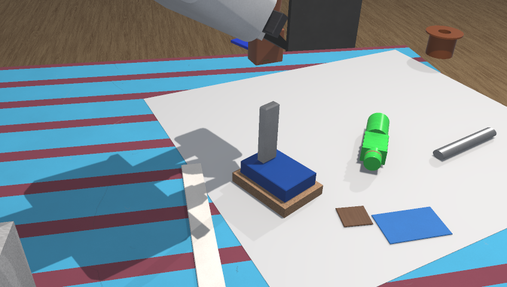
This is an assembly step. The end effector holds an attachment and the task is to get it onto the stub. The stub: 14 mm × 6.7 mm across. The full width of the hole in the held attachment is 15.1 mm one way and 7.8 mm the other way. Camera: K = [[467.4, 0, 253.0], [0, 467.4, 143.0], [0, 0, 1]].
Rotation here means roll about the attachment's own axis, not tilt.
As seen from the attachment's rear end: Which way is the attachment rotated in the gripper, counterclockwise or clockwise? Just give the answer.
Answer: Clockwise

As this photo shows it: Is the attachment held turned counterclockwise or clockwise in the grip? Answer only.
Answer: Clockwise

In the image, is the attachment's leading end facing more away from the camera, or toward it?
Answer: Away

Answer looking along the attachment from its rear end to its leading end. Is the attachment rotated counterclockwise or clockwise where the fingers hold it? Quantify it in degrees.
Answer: Clockwise, 18 degrees

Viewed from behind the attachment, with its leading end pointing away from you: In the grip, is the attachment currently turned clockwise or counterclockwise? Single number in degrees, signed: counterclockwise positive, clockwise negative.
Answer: -18
